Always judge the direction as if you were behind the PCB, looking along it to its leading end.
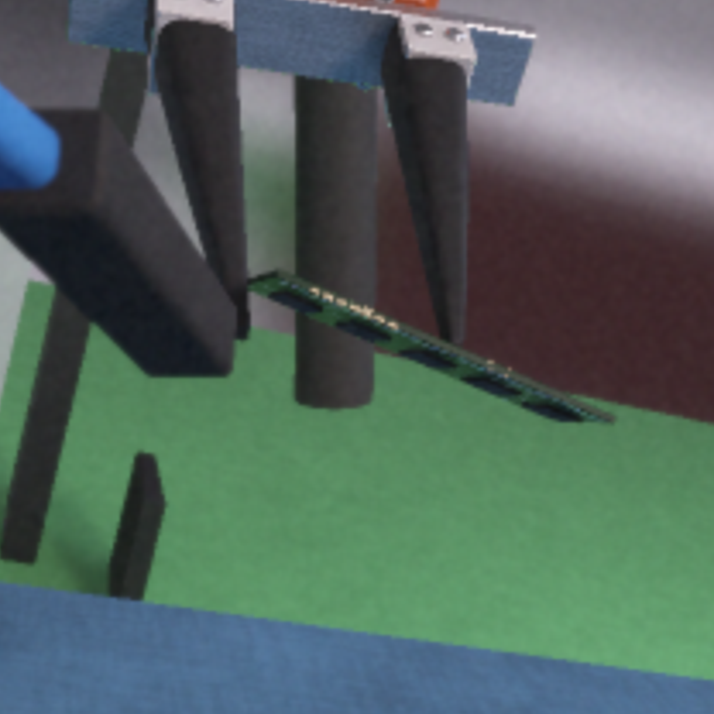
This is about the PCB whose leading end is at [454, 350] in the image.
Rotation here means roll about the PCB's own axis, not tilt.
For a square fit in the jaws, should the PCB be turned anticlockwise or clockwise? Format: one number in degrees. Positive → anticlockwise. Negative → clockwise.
-18
